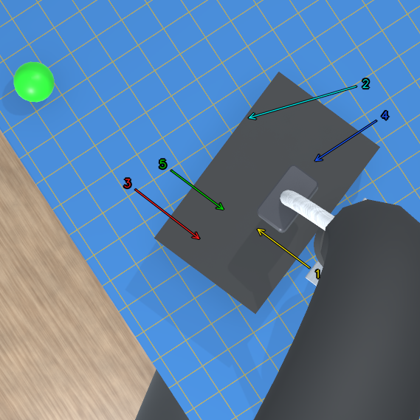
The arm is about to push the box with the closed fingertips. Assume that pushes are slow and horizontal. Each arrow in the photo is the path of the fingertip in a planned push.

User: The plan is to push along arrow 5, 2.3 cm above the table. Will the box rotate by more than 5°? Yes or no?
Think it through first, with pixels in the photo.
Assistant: The push goes from (171, 170) to (223, 209).
In the photo, it goes mostly right.
The center of mass is at (264, 194).
The push's line passes below the center of mass.
Pushing right, below the center of mass, turns it counterclockwise.
Answer: Yes
